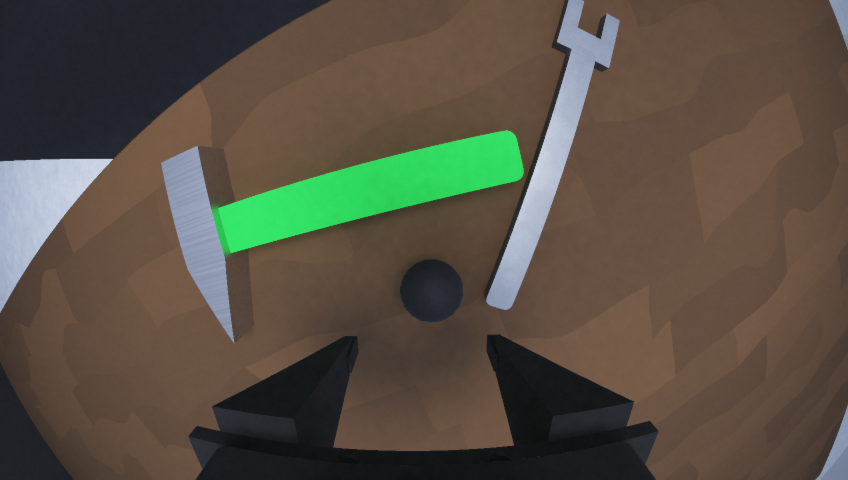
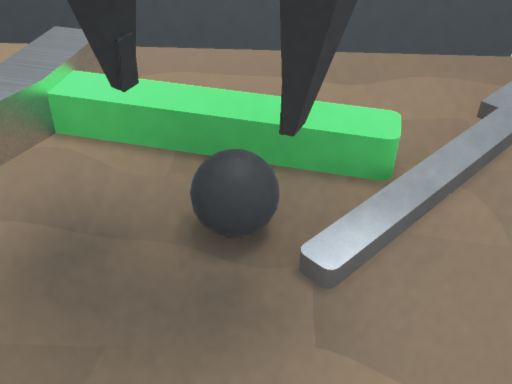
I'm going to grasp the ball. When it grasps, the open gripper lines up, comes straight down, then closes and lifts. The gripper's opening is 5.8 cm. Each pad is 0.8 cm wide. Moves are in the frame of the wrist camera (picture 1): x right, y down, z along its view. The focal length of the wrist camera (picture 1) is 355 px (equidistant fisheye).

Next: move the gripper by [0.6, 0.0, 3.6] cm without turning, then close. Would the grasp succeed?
No.
